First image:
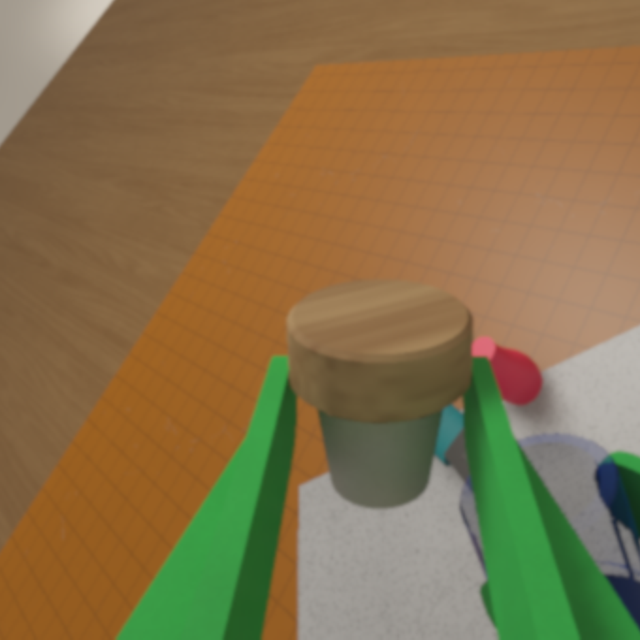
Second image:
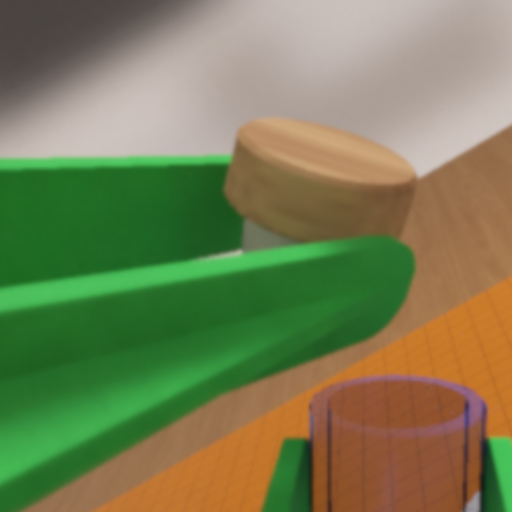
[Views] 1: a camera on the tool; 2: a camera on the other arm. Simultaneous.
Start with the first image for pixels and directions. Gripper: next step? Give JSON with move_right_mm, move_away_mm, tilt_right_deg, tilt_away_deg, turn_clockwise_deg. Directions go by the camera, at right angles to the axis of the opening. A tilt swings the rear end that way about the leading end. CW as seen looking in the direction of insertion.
{"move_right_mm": 27.8, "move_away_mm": -4.3, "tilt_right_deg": -20, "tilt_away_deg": 3, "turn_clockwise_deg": 0}
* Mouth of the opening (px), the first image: (536, 484)
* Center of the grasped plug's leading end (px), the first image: (380, 476)
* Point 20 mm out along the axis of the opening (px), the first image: (505, 398)
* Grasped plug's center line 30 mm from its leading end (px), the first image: (380, 336)
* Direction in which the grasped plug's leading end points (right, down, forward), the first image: [0.00, 0.96, 0.27]
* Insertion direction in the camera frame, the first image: [0.34, 0.91, 0.25]
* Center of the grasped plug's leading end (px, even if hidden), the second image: (286, 313)
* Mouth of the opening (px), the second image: (398, 402)
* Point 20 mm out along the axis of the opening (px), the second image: (399, 292)
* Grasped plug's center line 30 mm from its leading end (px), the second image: (324, 173)
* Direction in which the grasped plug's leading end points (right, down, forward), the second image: [-0.28, 0.89, 0.35]
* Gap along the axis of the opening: 11.7 mm
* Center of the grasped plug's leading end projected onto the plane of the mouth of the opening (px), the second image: (287, 370)
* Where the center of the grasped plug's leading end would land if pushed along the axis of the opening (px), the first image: (400, 524)
